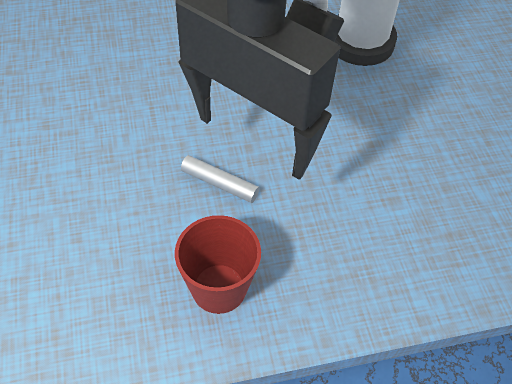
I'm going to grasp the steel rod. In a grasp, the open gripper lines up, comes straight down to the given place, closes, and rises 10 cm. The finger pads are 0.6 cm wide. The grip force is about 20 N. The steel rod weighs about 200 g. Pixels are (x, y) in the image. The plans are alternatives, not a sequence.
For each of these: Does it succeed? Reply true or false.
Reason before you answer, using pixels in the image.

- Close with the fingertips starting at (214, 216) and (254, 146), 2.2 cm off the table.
Way in: clear.
Between the pads: nothing. They close 0.3 cm short of it.
Answer: false

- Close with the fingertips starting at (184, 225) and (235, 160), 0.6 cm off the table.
Way in: clear.
The fingers overlap it by 1.4 cm from their tips.
Width at the pads: 1.9 cm
Once gripped, the pads press on it head-on.
Weight: about 200 g
Center of mass: (219, 178), 0.0 cm horizontally from the middle of where it's gripped
The pads can hold that.
Answer: true

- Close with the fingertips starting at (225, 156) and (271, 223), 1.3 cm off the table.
Way in: clear.
The fingers overlap it by 0.7 cm from their tips.
They meet a corner or a slope.
That's too steep for friction to hold.
Answer: false

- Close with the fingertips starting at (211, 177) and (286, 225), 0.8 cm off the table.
Way in: a finger hits the steel rod at (210, 169).
Answer: false

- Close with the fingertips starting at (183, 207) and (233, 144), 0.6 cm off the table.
Way in: clear.
The fingers overlap it by 1.3 cm from their tips.
Width at the pads: 1.8 cm
Once gripped, the pads press on it head-on.
Weight: about 200 g
Center of mass: (219, 178), 1.4 cm horizontally from the middle of where it's gripped
The pads can hold that.
Answer: true

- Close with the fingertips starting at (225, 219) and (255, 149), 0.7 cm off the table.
Way in: clear.
The fingers overlap it by 1.3 cm from their tips.
Width at the pads: 1.8 cm
Once gripped, the pads press on it head-on.
Weight: about 200 g
Center of mass: (219, 178), 2.3 cm horizontally from the middle of where it's gripped
The pads can hold that.
Answer: true

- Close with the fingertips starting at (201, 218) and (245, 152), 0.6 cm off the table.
Way in: clear.
The fingers overlap it by 1.3 cm from their tips.
Width at the pads: 1.8 cm
Once gripped, the pads press on it head-on.
Weight: about 200 g
Center of mass: (219, 178), 0.7 cm horizontally from the middle of where it's gripped
The pads can hold that.
Answer: true

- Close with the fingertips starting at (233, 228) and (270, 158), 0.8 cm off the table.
Way in: clear.
The fingers overlap it by 1.1 cm from their tips.
Width at the pads: 1.8 cm
Once gripped, the pads press on it head-on.
Weight: about 200 g
Center of mass: (219, 178), 3.9 cm horizontally from the middle of where it's gripped
The pads can hold that.
Answer: true
